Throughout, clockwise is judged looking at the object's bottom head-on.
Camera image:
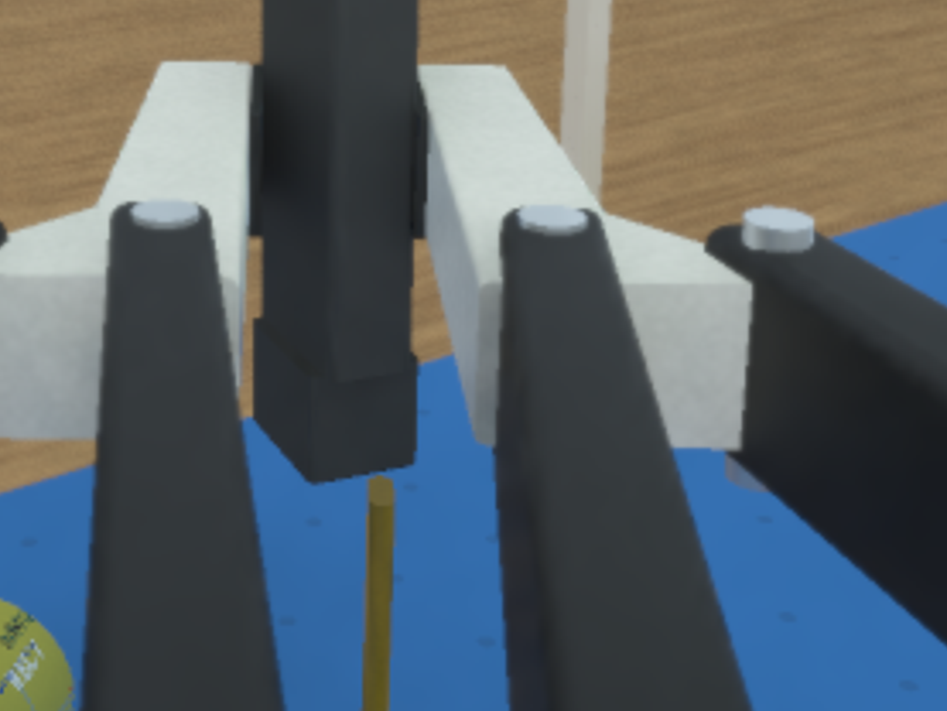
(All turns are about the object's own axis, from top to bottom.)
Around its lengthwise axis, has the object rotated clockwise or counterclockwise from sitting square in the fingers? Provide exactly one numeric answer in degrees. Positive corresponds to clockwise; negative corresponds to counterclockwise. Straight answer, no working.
22.3

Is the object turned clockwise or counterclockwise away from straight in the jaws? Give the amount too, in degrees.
Clockwise, 22.3 deg
